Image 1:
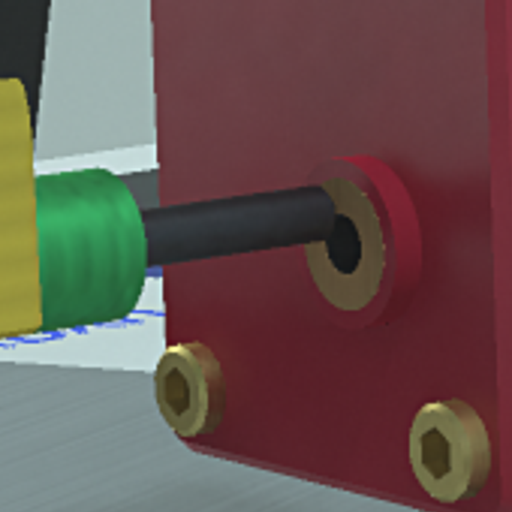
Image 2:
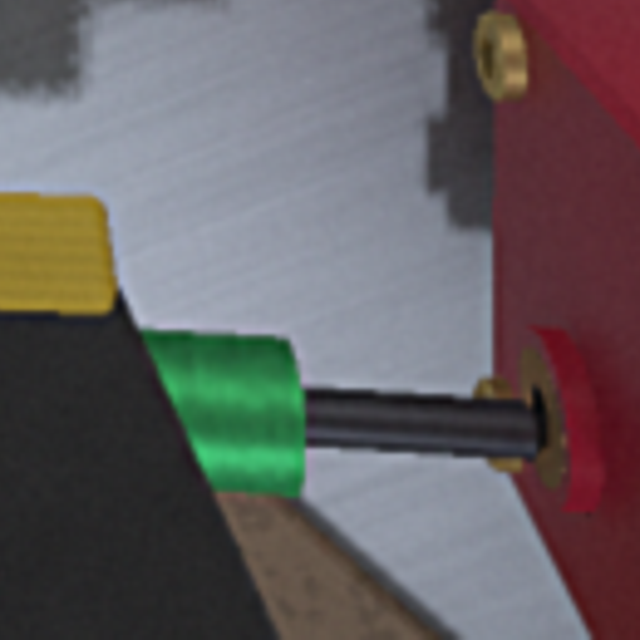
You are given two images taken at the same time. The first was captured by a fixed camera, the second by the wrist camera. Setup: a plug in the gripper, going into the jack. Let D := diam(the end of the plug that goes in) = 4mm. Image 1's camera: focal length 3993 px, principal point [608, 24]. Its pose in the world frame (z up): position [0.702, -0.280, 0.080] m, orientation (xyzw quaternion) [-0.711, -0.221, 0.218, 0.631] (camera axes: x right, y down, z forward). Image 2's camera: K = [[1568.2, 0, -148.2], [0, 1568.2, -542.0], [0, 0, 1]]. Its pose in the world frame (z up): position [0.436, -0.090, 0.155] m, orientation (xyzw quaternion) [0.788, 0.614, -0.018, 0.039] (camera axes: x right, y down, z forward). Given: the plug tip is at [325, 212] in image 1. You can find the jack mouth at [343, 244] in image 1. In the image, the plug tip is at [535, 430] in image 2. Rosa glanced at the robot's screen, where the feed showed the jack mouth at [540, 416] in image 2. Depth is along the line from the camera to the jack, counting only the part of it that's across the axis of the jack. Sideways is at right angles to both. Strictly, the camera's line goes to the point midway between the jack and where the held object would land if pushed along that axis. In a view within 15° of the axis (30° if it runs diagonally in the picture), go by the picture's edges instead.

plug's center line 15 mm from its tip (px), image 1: [143, 238]
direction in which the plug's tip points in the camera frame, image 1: [0.78, -0.09, 0.62]
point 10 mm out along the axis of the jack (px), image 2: [406, 411]
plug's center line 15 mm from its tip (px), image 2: [331, 417]
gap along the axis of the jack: 1.2 mm
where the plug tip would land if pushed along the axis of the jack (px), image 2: [552, 431]
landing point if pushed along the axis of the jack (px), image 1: [338, 210]
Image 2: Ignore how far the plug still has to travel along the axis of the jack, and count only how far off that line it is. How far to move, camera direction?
2.2 mm away from the camera.
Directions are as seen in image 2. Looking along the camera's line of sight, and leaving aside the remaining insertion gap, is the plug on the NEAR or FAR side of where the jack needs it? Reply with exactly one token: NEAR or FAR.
NEAR
